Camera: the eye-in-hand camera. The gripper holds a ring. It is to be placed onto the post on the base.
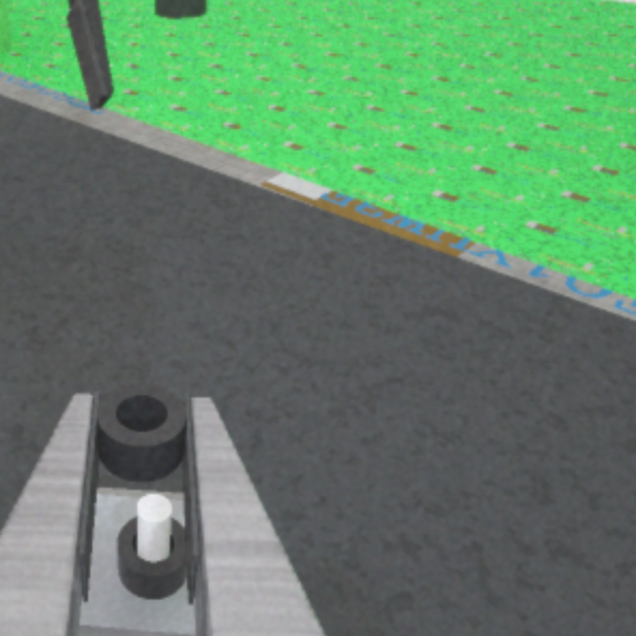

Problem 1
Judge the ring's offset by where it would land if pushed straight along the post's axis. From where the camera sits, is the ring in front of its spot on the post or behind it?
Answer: in front

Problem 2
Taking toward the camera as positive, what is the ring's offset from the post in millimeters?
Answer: 1 mm

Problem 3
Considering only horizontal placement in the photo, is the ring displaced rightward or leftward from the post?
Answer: It's displaced leftward.

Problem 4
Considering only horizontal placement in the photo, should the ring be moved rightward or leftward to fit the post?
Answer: It should be moved rightward.
